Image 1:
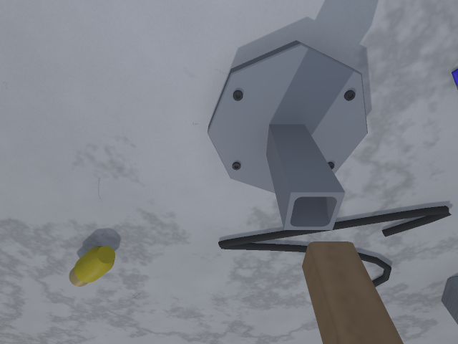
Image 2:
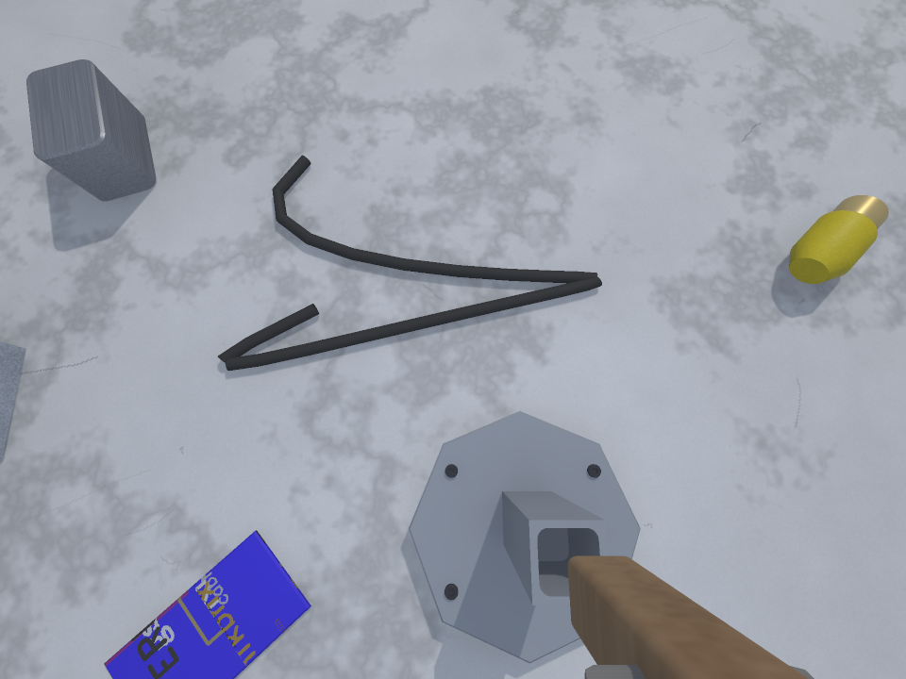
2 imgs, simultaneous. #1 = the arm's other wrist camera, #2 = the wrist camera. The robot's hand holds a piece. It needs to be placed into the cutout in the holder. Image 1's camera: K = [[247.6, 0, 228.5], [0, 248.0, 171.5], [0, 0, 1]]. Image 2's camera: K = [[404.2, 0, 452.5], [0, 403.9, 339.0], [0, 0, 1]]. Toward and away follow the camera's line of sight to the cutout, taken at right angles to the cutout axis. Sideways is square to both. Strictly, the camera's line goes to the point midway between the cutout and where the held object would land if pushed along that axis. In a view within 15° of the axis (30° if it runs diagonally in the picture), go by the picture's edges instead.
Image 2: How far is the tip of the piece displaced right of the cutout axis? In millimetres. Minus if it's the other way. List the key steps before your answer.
Tip at (602, 592), cutout at (569, 561)
Gap along the axis ≈ 15.6 mm
Pushed straight in, it lands at (574, 563)
Its miss has a component of 5.1 px right
Scale that way ≈ 4.95 px/mm
Offset = 5.1 / 4.95 = 1.0 mm
=> 1.0
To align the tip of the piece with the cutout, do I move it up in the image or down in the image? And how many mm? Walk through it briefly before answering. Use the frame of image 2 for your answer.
Tip at (602, 592), cutout at (569, 561)
Gap along the axis ≈ 15.6 mm
Pushed straight in, it lands at (574, 563)
Its miss has a component of 2.2 px down in the image
Scale that way ≈ 5.47 px/mm
Offset = 2.2 / 5.47 = 0.4 mm
=> 0.4 mm up
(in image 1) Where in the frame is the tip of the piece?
(326, 255)
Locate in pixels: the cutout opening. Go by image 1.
(312, 212)
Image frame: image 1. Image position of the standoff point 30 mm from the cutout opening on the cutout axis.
(353, 315)
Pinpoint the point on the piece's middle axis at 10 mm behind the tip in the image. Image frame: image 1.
(340, 293)
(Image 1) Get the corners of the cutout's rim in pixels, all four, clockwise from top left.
(295, 196), (338, 196), (328, 226), (289, 226)
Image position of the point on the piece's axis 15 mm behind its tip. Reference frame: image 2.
(644, 635)
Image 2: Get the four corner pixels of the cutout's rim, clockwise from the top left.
(536, 527), (597, 527), (603, 596), (539, 596)
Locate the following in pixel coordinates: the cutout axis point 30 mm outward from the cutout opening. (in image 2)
(633, 629)
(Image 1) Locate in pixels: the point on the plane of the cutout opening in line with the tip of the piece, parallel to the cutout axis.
(309, 211)
